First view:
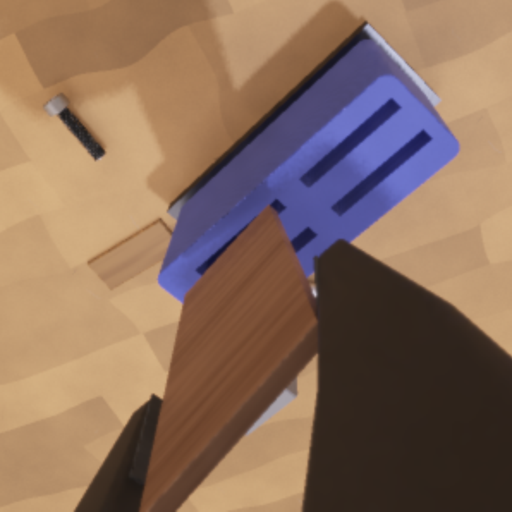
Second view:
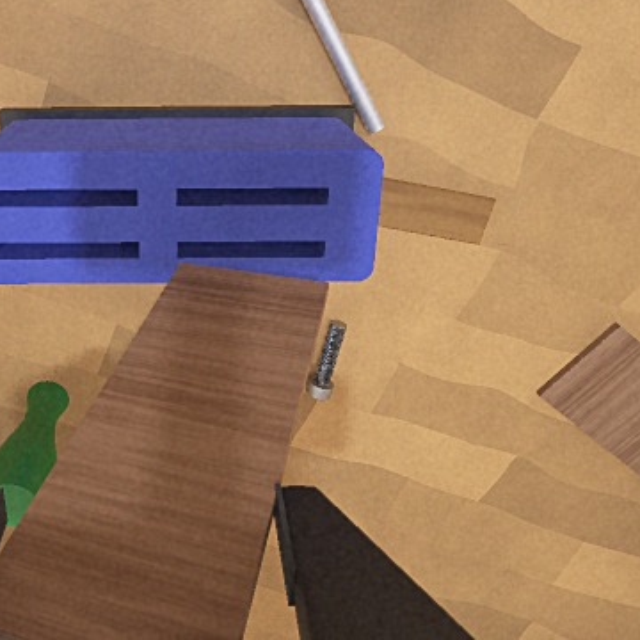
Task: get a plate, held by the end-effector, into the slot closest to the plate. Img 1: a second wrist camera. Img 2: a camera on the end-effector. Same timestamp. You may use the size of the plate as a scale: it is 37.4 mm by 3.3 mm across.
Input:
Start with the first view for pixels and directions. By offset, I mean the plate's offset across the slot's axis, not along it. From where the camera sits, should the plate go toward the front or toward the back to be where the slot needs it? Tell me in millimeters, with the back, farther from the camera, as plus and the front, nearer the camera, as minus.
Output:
+2 mm

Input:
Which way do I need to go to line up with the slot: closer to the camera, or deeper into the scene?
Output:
Deeper into the scene.

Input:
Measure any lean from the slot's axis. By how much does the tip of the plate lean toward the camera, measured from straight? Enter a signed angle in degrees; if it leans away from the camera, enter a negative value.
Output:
-21°

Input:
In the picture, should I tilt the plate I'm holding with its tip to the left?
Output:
No

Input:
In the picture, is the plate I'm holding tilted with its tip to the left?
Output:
Yes

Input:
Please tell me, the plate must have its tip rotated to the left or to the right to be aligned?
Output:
To the right.

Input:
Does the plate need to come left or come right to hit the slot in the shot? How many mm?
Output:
Right, 2 mm

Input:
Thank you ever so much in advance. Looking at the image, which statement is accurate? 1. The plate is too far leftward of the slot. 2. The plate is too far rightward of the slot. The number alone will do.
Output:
1
